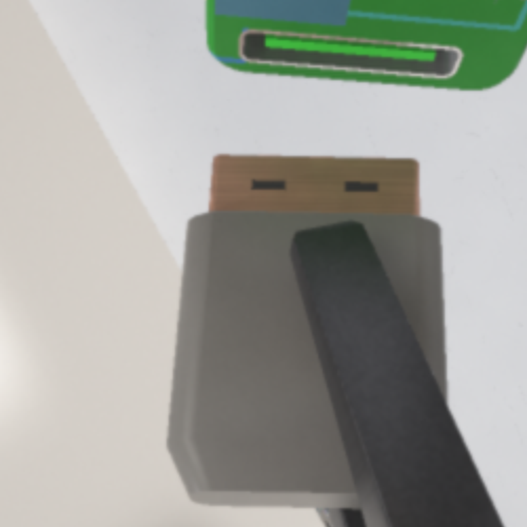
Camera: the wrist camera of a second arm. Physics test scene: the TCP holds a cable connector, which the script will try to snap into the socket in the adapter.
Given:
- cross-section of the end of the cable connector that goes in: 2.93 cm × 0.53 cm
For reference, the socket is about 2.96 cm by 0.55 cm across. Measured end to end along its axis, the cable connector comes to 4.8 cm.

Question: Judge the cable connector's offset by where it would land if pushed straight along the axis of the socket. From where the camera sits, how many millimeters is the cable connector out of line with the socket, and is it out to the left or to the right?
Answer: 5.0 mm, to the left
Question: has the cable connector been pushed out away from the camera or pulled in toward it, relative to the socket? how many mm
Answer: pushed out away from the camera, 10.5 mm
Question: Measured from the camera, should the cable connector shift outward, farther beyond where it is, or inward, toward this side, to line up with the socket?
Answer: Inward
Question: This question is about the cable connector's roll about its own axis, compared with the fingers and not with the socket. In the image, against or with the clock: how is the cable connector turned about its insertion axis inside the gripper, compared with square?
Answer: against the clock
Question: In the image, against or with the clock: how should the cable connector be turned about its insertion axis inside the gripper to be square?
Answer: with the clock
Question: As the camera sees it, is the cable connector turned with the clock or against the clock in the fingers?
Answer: against
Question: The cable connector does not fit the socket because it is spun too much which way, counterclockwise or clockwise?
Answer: counterclockwise
